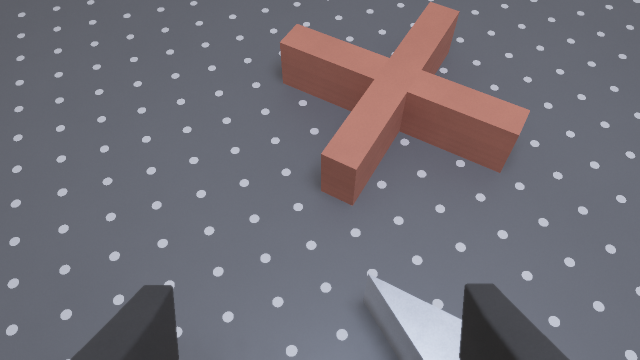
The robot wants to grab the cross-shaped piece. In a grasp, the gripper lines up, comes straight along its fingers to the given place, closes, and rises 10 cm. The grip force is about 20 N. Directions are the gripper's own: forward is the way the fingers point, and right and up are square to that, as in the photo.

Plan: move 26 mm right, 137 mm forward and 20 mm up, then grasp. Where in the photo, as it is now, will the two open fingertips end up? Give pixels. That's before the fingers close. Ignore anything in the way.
(293, 148) and (441, 147)

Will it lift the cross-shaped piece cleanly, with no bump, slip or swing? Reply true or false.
true

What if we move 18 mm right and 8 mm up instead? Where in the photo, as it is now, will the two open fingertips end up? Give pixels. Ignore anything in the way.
(240, 295) and (530, 294)

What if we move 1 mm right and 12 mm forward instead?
(190, 301) and (453, 300)

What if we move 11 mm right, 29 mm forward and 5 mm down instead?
(235, 291) and (471, 290)

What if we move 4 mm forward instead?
(179, 316) and (457, 314)

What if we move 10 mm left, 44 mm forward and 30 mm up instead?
(174, 174) and (402, 173)
